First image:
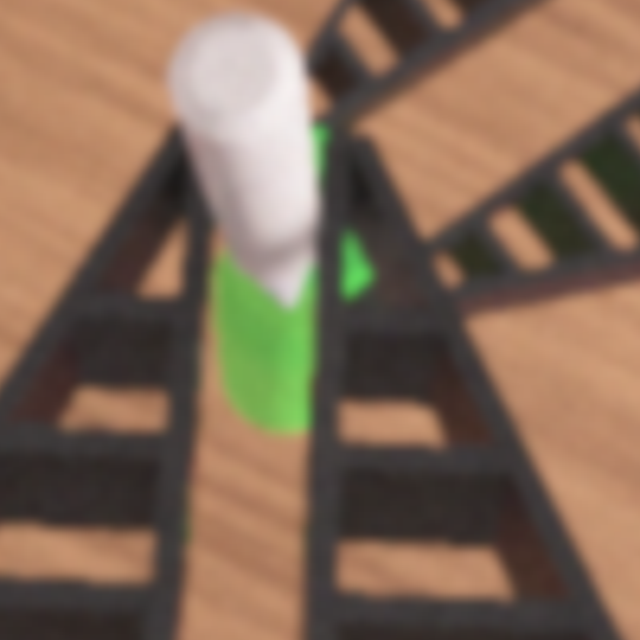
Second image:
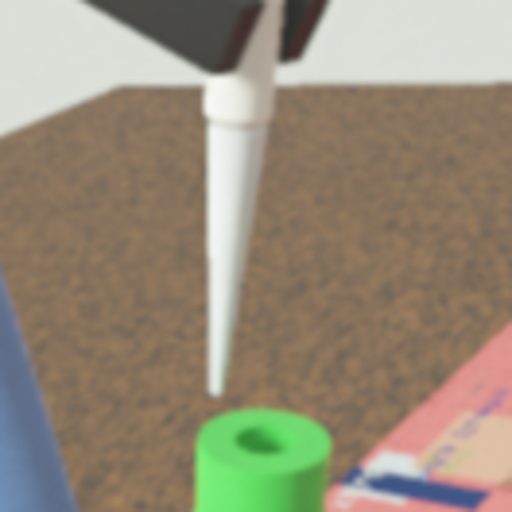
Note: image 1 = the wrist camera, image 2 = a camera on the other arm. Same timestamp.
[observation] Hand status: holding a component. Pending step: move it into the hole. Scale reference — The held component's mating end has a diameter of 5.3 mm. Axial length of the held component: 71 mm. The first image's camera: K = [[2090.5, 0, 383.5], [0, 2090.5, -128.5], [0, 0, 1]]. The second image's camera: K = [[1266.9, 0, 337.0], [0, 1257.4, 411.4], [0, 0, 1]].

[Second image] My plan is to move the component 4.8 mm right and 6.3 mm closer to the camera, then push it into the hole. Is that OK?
No. Tilt the component's back end 2° left and 2° closer to the camera, pivoting on its leading end. Then make that move, and slide it straight in.
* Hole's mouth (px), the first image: [313, 204]
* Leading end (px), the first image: [287, 299]
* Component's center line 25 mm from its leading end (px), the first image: [274, 244]
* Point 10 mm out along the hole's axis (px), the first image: [317, 181]
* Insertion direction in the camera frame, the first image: [-0.06, 0.33, 0.94]
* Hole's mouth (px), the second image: [264, 440]
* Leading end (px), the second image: [217, 392]
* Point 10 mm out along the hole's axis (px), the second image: [269, 345]
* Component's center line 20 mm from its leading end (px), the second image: [232, 197]
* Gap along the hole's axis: 1.8 mm
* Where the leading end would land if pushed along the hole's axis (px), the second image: [217, 408]
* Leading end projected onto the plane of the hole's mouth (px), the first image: [287, 302]
